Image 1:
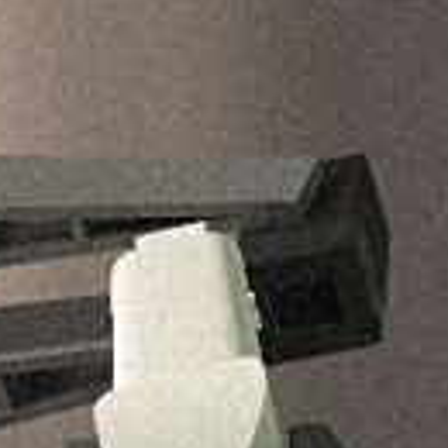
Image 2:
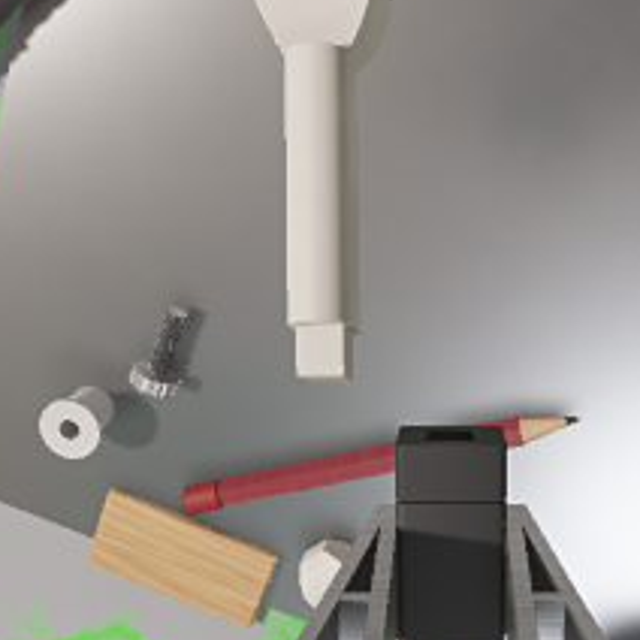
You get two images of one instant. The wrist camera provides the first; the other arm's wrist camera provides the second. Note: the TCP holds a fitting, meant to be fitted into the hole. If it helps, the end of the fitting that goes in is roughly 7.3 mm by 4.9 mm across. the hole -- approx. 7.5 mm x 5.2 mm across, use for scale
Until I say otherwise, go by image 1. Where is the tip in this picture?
[175, 249]
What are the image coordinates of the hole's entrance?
[305, 307]
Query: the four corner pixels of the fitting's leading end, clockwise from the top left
[136, 236], [203, 220], [214, 262], [146, 278]
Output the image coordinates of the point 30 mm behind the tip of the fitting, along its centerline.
[189, 390]
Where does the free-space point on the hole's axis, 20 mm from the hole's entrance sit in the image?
[288, 408]
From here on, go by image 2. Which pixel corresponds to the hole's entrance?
[451, 434]
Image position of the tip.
[325, 378]
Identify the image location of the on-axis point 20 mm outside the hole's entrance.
[450, 258]
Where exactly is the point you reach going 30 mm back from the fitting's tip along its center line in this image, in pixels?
[322, 97]
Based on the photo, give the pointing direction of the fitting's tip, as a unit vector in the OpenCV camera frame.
[0.01, 1.00, 0.01]
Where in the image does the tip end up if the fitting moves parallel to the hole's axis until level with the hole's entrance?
[327, 449]
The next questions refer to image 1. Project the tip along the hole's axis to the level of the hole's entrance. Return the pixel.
[186, 216]
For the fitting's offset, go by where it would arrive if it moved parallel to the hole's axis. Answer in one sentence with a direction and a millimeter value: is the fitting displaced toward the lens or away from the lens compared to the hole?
It is displaced 7.1 mm toward the lens.
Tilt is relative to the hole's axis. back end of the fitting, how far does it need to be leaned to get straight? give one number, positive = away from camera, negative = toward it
+6°
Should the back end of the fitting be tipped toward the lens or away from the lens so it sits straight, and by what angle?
Away from the lens, 6°
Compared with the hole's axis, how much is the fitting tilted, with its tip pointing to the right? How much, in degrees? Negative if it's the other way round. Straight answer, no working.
-10
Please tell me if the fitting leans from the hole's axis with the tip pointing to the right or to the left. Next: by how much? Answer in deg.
left, 10°
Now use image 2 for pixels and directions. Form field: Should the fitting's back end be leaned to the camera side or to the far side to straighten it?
The back end should be leaned 12° to the camera side.
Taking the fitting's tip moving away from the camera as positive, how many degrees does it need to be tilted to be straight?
12°
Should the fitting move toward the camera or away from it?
away
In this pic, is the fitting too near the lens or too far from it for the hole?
Too near
